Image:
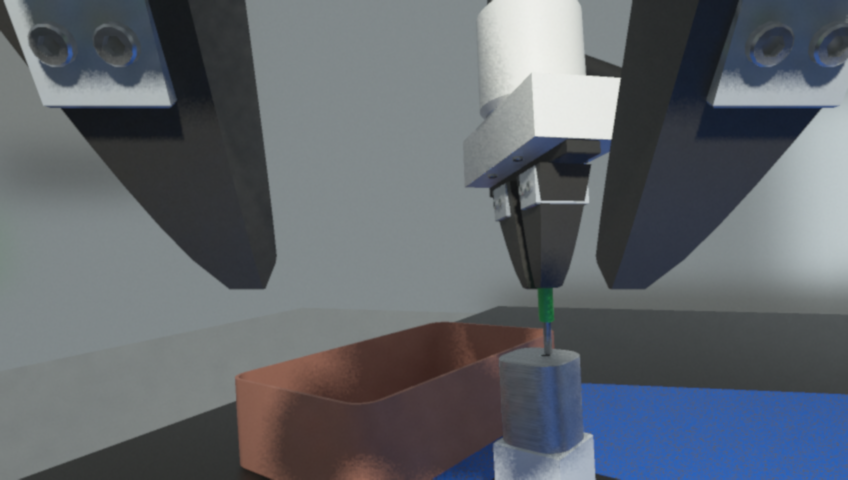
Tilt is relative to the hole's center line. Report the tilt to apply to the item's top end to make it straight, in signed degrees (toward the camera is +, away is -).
-12°

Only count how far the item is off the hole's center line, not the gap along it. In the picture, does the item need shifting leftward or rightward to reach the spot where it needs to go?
It needs shifting leftward.

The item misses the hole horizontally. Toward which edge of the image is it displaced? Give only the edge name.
right

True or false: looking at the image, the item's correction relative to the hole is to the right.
False
